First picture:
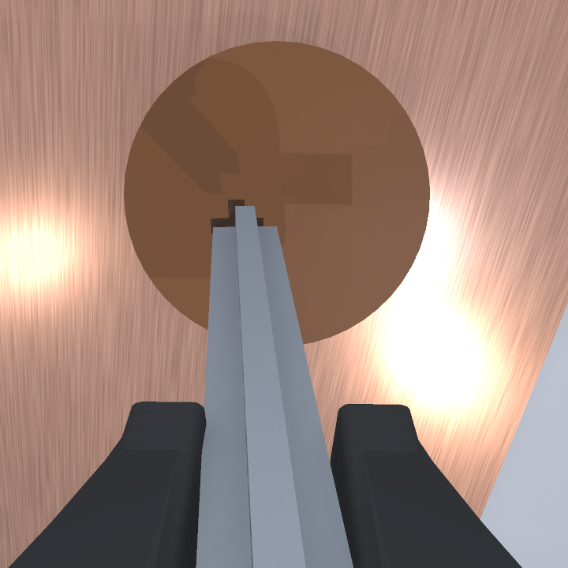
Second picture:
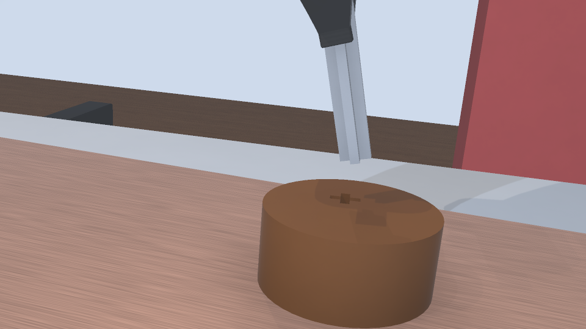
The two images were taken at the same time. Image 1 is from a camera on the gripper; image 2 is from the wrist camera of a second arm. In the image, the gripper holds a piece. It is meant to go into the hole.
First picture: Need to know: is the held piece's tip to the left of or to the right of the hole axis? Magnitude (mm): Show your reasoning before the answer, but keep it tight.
Tip at (245, 235), hole at (237, 226)
Gap along the axis ≈ 22.8 mm
Pushed straight in, it lands at (250, 215)
Its miss has a component of 13.5 px to the right
Scale that way ≈ 3.43 px/mm
Offset = 13.5 / 3.43 = 3.9 mm
Answer: right, 3.9 mm
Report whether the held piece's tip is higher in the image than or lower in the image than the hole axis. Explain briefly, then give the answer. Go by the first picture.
Tip at (245, 235), hole at (237, 226)
Gap along the axis ≈ 22.8 mm
Pushed straight in, it lands at (250, 215)
Its miss has a component of 10.5 px toward the top of the picture
Scale that way ≈ 3.38 px/mm
Offset = 10.5 / 3.38 = 3.1 mm
Answer: higher
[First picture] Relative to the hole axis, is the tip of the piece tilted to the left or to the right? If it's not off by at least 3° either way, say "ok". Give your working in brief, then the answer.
Tip at (245, 235)
50 mm back along its center line: (258, 389)
If it were straight, that would be at (220, 326)
The difference has a component of 34.1 px to the right
At about 7.06 px/mm, that's 34.1 / 7.06 = 4.8 mm
Its rear end leans asin(4.8 / 50) = 6° that way, so its tip points to the left
Answer: left
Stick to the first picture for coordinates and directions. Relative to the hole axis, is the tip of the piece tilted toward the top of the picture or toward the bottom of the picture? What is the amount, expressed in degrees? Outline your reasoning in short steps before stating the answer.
Tip at (245, 235)
50 mm back along its center line: (258, 389)
If it were straight, that would be at (220, 326)
The difference has a component of 67.6 px toward the bottom of the picture
At about 6.19 px/mm, that's 67.6 / 6.19 = 10.9 mm
Its rear end leans asin(10.9 / 50) = 13° that way, so its tip points toward the top of the picture
Answer: up, 13°
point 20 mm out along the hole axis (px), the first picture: (230, 244)
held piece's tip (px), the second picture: (355, 158)
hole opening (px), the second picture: (345, 198)
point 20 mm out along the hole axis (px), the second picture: (349, 160)
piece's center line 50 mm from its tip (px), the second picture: (343, 57)
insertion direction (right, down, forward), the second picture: [-0.08, 0.95, 0.29]
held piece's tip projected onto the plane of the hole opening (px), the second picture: (350, 201)
